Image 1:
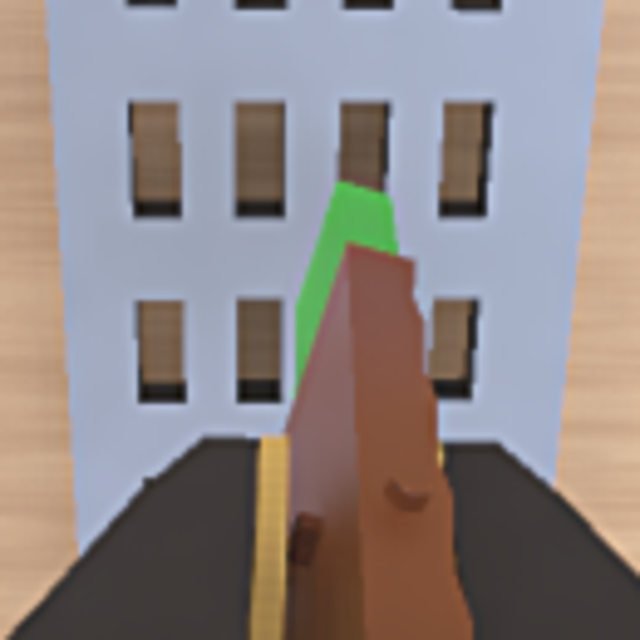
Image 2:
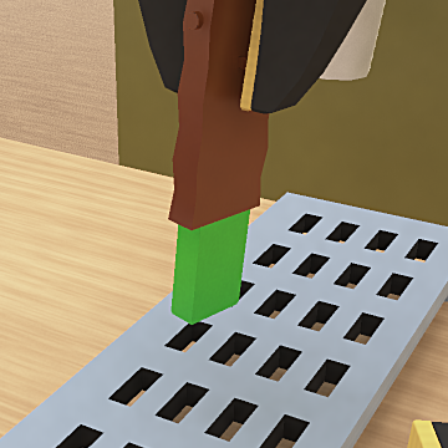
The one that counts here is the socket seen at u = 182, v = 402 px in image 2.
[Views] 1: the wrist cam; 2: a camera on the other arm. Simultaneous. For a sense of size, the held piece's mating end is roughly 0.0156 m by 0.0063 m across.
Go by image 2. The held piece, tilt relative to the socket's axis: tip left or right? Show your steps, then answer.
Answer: Tip at (205, 309)
50 mm back along its center line: (228, 88)
If it were straight, that would be at (210, 88)
The difference has a component of 18.3 px right
At about 5.12 px/mm, that's 18.3 / 5.12 = 3.6 mm
Its back end leans asin(3.6 / 50) = 4° that way, so its tip points left
Final answer: Left
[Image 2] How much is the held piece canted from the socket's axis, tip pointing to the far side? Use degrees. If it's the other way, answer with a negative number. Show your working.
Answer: Tip at (205, 309)
50 mm back along its center line: (228, 88)
If it were straight, that would be at (210, 88)
The difference has a component of 1.0 px to the far side
At about 1.53 px/mm, that's 1.0 / 1.53 = 0.7 mm
Its back end leans asin(0.7 / 50) = 1° that way, so its tip points to the near side
Final answer: -1
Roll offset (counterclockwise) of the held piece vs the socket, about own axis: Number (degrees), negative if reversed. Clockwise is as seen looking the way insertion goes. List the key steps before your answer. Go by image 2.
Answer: Across its tip, its midline runs from (195, 303) to (214, 314)
Matched to the socket, that would run from (193, 305) to (216, 313)
So it's rolled about 15° clockwise
Final answer: -15
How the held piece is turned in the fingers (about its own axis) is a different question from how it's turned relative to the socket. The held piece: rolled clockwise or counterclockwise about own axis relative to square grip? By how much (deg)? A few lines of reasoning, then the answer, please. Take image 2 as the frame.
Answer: Across its tip, its midline runs from (195, 303) to (214, 314)
Square in the fingers, that would run from (193, 305) to (216, 313)
So it's rolled about 15° clockwise
Final answer: Clockwise, 15 deg
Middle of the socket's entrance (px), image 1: (363, 160)
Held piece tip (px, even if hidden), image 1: (343, 248)
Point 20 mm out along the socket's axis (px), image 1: (378, 213)
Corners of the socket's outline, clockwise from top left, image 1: (339, 100), (390, 100), (385, 218), (336, 218)
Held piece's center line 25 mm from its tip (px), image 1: (347, 354)
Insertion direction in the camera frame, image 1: [-0.06, -0.41, 0.91]
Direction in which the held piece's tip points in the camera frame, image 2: [-0.07, 0.85, 0.52]
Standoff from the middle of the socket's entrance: 26.7 mm
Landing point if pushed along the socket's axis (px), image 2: (202, 404)
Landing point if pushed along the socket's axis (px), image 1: (327, 172)
